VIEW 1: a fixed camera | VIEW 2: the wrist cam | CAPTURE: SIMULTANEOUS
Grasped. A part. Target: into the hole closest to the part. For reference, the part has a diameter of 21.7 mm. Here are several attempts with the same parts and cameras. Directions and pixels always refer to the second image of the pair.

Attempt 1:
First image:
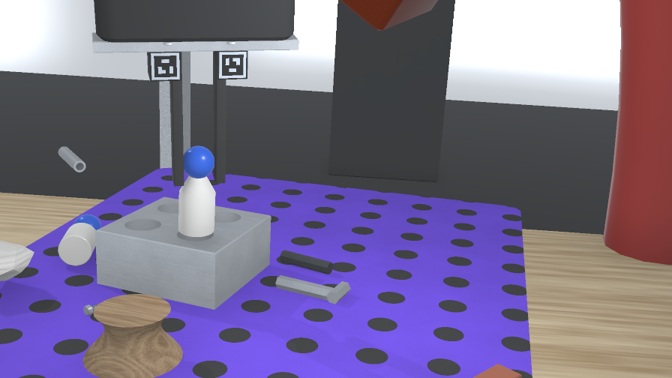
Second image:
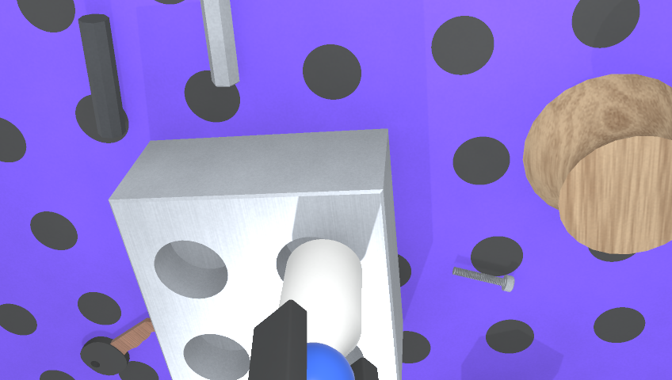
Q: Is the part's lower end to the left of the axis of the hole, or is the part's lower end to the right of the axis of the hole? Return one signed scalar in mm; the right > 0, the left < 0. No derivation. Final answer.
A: 3

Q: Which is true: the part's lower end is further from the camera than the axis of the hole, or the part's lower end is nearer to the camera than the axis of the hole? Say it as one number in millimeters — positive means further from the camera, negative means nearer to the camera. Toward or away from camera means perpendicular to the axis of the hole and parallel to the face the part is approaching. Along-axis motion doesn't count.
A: -4

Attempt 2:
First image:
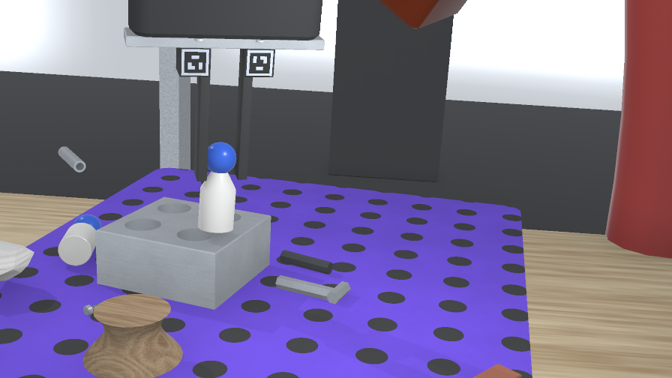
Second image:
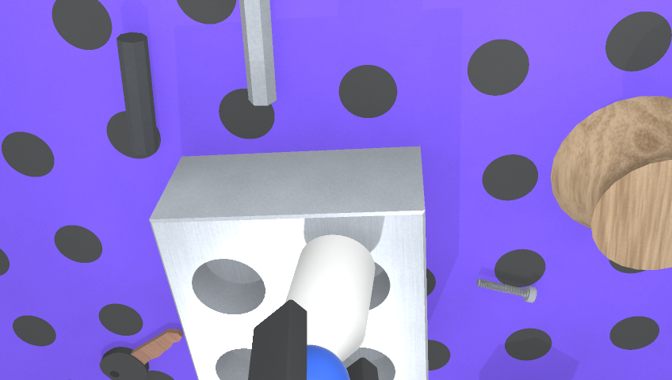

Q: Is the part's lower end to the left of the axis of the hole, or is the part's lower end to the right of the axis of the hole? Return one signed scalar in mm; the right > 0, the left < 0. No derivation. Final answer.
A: -5

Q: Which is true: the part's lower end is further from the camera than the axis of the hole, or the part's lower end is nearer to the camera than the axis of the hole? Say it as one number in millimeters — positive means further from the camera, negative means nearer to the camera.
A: -12

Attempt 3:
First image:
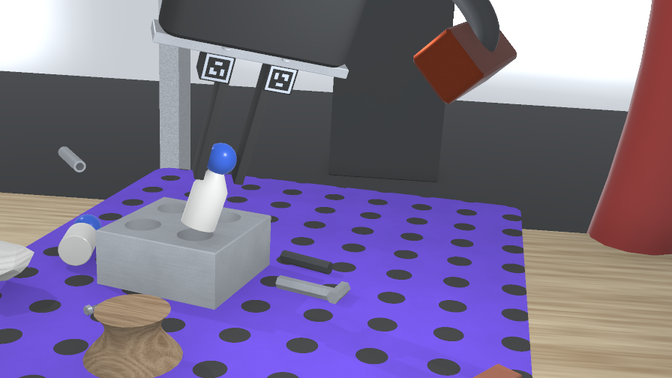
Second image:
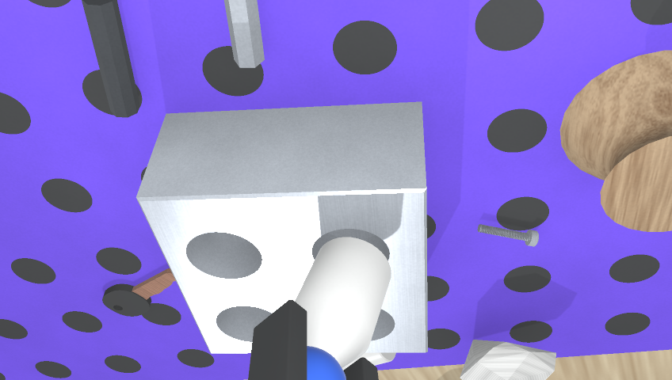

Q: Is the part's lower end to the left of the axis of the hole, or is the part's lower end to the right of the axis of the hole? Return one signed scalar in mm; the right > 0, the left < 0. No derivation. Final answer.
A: 1

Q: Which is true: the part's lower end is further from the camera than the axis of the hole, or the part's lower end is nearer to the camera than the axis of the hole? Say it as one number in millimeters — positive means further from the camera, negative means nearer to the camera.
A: -3

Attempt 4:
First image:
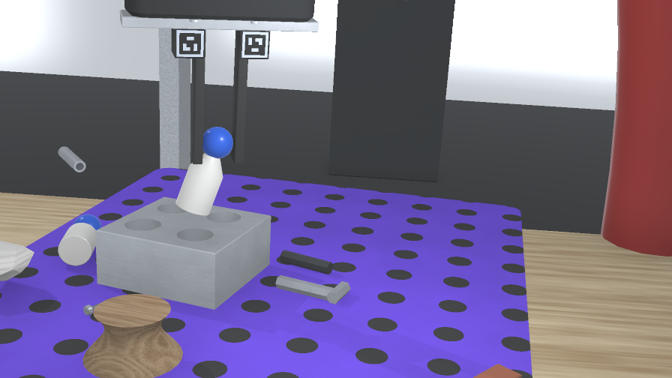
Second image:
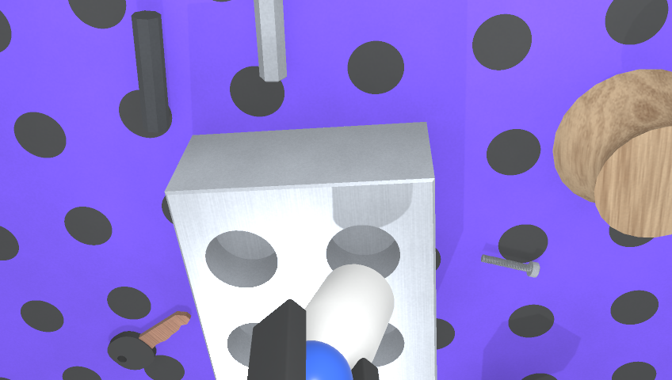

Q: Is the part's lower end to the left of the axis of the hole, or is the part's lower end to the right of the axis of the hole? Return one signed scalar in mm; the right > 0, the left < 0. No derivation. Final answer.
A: -1

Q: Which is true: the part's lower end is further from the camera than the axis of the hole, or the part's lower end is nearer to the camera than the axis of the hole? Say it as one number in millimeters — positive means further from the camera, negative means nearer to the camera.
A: 3

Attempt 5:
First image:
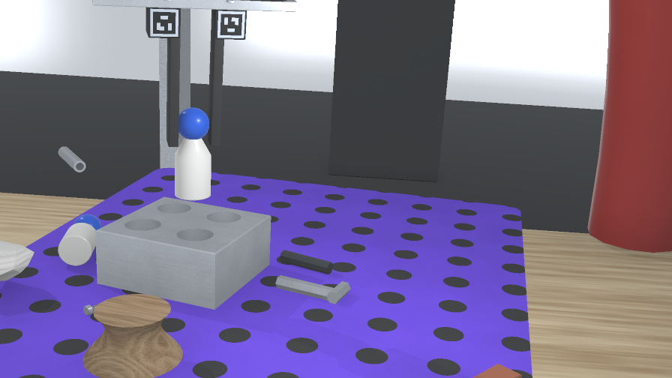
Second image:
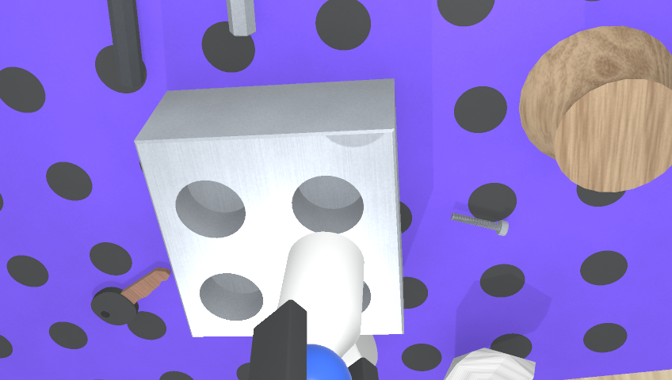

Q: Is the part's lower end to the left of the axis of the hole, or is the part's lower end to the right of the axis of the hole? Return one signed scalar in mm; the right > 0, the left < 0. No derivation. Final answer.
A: 2

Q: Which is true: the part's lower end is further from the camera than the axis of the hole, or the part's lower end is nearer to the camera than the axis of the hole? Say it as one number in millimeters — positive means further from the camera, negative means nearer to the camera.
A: 1
